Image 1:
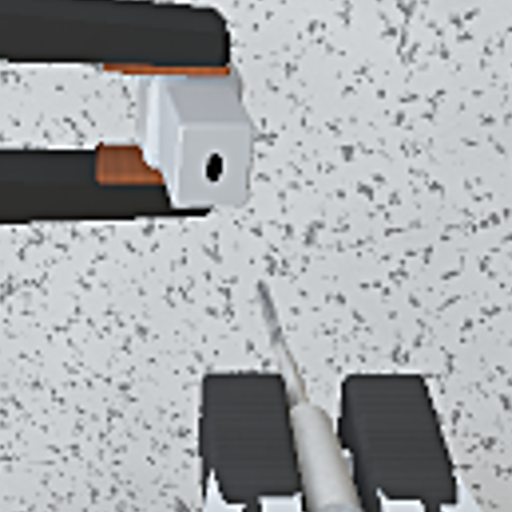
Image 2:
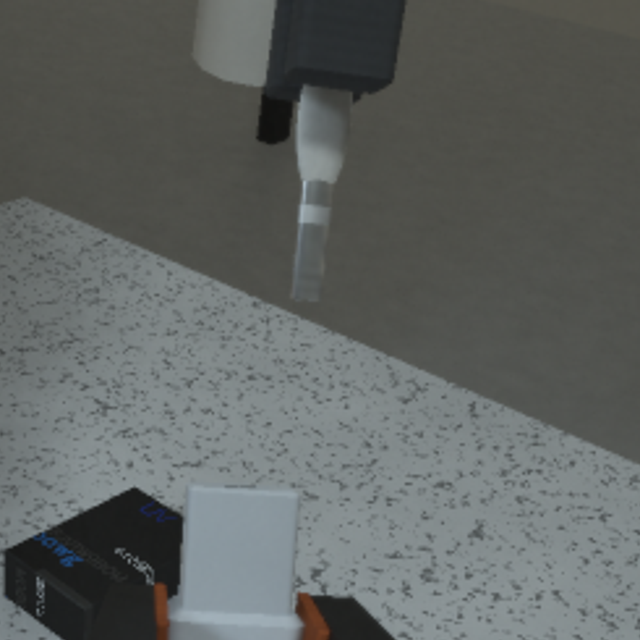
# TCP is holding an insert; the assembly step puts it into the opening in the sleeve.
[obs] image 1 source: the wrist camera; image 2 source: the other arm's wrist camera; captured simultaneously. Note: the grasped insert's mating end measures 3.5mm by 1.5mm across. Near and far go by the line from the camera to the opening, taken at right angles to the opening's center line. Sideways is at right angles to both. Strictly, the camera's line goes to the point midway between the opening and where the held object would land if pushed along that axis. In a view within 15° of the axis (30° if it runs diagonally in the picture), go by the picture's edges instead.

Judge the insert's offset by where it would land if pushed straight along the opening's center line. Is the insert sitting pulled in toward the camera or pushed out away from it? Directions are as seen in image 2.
Pushed out away from the camera, 2.6 mm.
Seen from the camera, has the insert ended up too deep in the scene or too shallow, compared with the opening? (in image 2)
Too deep
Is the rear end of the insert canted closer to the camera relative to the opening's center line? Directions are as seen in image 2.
Yes
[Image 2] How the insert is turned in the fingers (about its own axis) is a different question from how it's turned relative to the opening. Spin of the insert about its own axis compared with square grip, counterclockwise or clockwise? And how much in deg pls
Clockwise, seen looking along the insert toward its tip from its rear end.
Can't tell exactly from this view: somewhere between 14 degrees clockwise and 20 degrees counterclockwise. I'd look again from closer, or from another side.
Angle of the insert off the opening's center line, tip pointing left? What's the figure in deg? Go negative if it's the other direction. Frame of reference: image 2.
1
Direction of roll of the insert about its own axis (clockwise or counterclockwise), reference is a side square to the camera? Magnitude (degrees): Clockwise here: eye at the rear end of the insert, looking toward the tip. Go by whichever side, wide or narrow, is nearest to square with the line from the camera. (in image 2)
Can't tell exactly from this view: somewhere between 9 degrees clockwise and 28 degrees counterclockwise. A closer look or another angle would help.
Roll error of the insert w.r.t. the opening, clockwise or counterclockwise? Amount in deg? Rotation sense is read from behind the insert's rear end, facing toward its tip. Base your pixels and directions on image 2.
Hard to tell from this view: somewhere between 3 degrees clockwise and 30 degrees counterclockwise. I'd look again from closer, or from another side.
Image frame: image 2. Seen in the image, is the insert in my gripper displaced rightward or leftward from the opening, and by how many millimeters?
Rightward, 5.2 mm
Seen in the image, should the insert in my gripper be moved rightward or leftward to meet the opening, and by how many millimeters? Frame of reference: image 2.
Leftward, 5.2 mm
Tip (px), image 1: (262, 292)
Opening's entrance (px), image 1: (214, 167)
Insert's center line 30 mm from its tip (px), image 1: (322, 479)
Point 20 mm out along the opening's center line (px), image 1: (250, 251)
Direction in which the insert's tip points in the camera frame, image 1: [-0.08, -0.44, 0.89]
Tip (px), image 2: (305, 300)
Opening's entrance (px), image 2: (241, 486)
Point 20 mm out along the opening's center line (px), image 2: (255, 292)
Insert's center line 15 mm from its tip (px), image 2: (321, 149)
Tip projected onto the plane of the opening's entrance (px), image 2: (290, 488)
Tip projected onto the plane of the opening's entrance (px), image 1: (226, 206)
